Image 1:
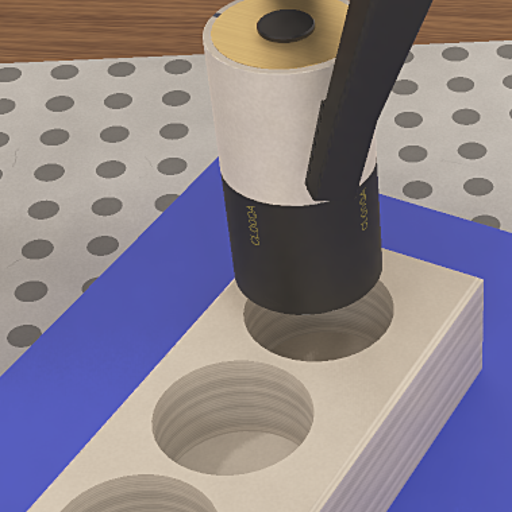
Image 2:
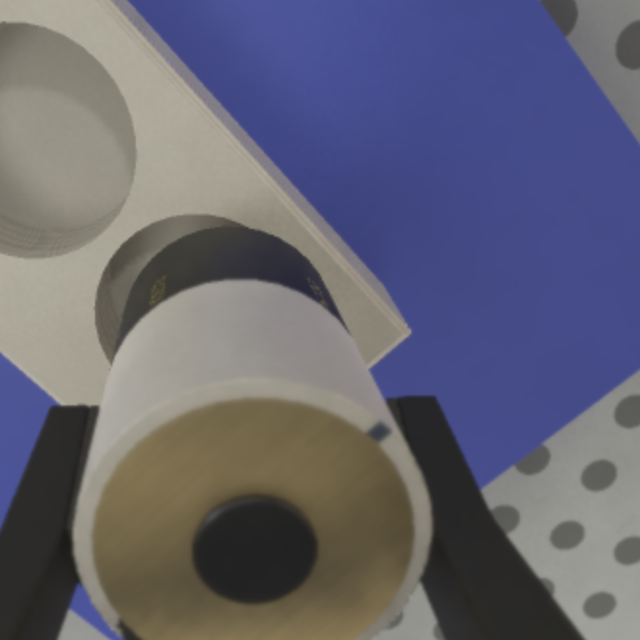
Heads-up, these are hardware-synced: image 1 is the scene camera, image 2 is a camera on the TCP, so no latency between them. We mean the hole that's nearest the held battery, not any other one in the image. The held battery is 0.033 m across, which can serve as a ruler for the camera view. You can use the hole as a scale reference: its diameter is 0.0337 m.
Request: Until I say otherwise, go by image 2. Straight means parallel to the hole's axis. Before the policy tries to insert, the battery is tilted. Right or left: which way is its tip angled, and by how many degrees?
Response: Left, 2 degrees
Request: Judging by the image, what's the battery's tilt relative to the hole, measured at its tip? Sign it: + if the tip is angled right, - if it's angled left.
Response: -2°
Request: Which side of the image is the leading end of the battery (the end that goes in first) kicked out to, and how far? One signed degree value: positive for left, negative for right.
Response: 2°
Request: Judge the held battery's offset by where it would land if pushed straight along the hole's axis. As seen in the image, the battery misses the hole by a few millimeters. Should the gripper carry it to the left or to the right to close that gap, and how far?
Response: To the left, 5.1 mm
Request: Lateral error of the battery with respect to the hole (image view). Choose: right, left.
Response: Right
